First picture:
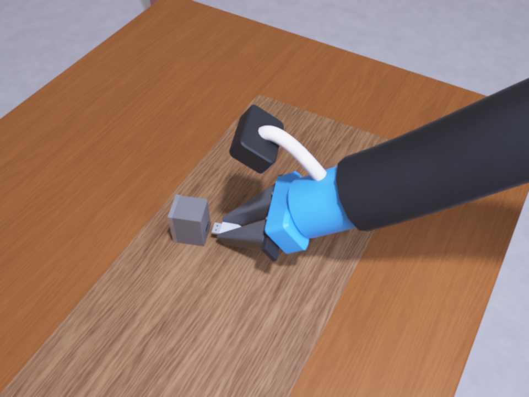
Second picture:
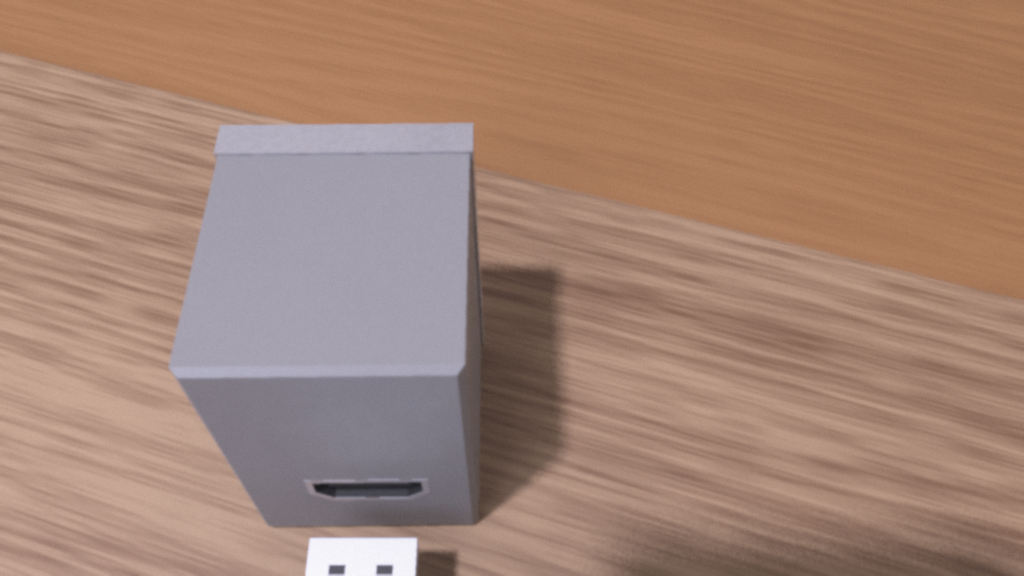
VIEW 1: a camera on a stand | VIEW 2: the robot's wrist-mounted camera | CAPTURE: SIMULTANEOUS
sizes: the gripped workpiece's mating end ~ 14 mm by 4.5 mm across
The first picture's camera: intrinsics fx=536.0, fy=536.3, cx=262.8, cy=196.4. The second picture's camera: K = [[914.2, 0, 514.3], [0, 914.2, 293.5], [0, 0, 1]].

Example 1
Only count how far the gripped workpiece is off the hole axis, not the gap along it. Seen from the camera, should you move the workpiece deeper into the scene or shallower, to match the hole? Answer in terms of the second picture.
Shallower
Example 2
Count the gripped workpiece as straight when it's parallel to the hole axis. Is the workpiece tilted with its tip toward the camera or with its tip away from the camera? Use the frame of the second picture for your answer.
It's tilted 2.8° with its tip toward the camera.
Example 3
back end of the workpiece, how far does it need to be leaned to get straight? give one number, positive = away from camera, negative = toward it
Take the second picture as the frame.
-2.8°
